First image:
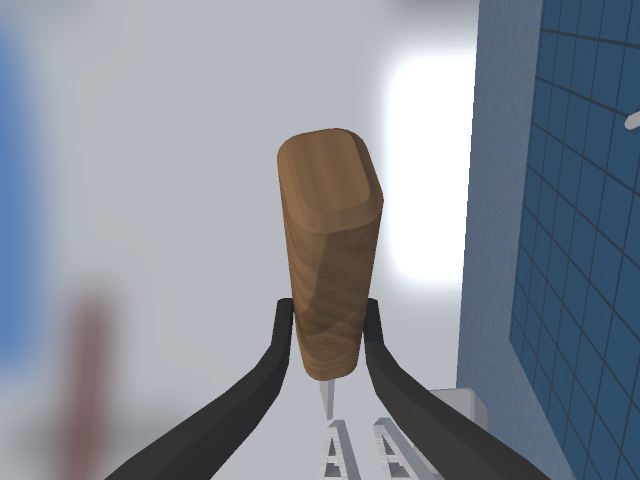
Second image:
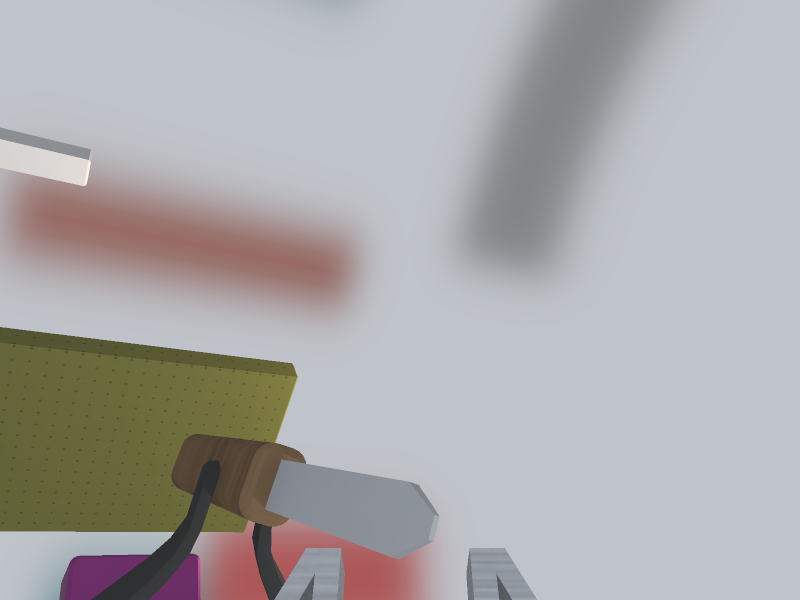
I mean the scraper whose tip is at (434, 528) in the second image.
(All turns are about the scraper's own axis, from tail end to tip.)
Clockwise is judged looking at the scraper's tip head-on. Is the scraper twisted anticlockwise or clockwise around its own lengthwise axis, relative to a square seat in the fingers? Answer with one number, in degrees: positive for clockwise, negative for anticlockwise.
14

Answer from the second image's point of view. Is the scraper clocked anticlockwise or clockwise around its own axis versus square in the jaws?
clockwise

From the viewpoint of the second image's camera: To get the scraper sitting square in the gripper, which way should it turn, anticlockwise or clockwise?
anticlockwise
